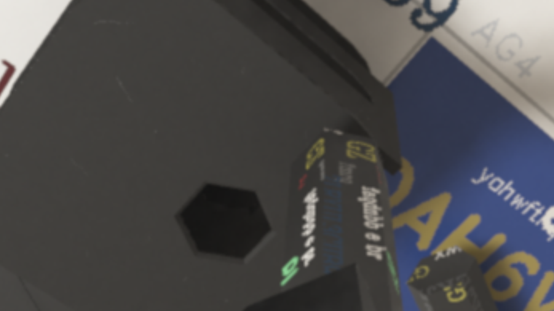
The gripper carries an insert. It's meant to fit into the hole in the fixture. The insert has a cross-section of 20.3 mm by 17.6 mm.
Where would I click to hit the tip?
(339, 173)

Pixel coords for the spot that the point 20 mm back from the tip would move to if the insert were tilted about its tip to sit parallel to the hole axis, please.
(341, 225)

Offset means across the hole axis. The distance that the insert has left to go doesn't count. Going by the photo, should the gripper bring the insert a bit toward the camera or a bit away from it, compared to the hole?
A bit away from the camera, 19.2 mm.

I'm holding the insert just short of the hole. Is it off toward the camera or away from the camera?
It's off toward the camera.

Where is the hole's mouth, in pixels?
(225, 224)

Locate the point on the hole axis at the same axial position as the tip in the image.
(222, 243)

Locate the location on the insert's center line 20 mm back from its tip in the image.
(340, 217)

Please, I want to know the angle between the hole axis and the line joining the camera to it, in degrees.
32

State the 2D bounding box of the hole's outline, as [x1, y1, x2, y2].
[181, 186, 270, 260]

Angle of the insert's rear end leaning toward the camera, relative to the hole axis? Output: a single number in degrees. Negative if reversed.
+5

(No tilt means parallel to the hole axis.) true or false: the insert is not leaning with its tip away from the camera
false

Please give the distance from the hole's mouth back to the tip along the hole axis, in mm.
7.7
